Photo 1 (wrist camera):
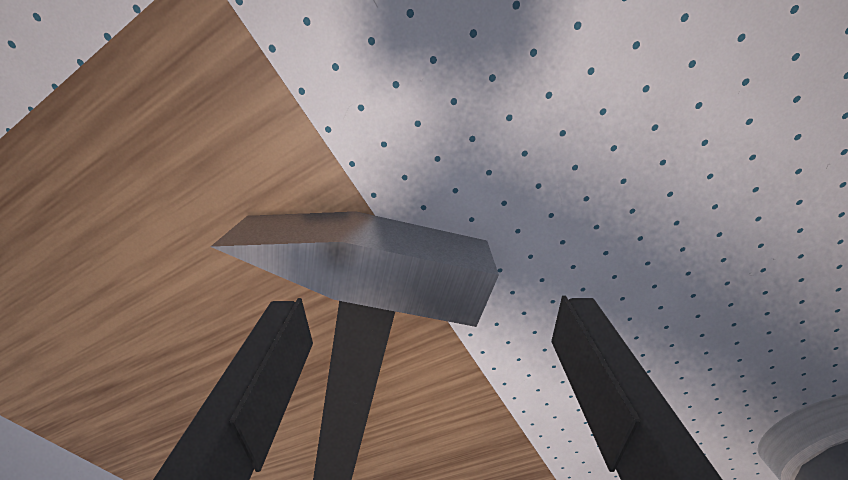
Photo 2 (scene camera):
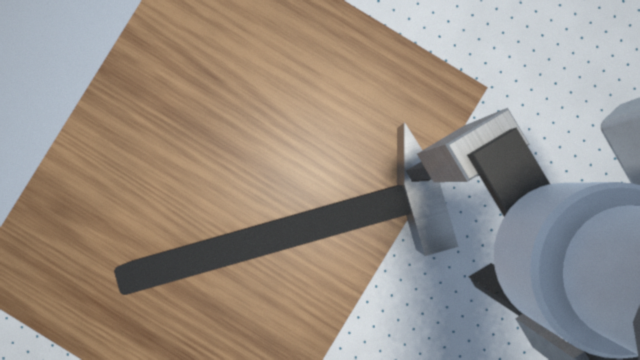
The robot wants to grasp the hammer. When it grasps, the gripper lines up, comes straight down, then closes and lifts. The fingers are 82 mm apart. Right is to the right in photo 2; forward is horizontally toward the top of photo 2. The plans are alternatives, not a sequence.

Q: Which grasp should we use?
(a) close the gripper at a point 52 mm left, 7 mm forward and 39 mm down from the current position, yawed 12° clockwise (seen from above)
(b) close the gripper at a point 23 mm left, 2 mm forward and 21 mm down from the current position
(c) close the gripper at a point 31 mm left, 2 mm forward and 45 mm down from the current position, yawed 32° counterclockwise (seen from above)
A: (a)
